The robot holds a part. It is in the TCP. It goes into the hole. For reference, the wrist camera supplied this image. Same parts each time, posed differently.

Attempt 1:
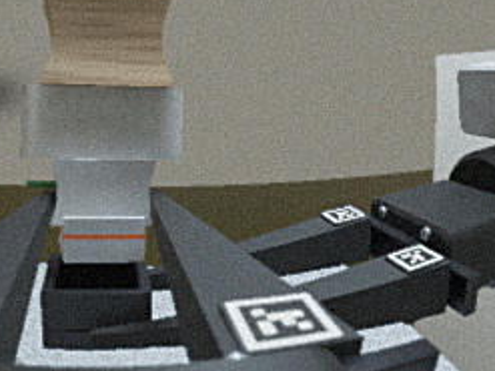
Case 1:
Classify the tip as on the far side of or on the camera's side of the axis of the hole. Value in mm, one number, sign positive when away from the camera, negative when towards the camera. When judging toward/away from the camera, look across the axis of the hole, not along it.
+1.9

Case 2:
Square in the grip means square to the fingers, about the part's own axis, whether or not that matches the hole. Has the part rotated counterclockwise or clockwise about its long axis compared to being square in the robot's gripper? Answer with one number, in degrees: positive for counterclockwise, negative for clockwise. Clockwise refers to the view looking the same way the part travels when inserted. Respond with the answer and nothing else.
+6.8

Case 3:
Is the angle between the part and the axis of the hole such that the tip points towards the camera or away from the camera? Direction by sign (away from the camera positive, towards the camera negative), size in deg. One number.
-7.7
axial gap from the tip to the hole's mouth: 6.8 mm

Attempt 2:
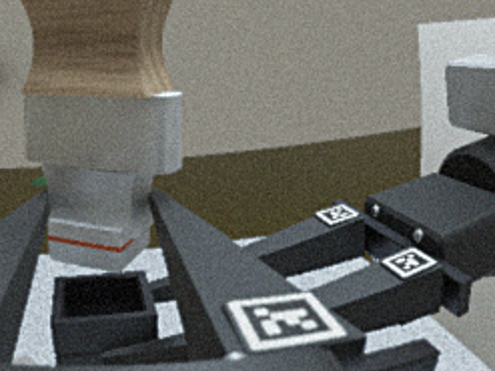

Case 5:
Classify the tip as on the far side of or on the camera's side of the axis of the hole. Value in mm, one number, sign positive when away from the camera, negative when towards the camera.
+3.5

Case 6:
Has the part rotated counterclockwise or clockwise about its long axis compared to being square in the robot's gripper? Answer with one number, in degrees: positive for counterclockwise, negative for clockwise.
-25.4

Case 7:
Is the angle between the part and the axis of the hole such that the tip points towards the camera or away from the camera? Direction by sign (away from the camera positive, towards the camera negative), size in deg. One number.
-1.4
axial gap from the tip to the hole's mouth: 15.7 mm
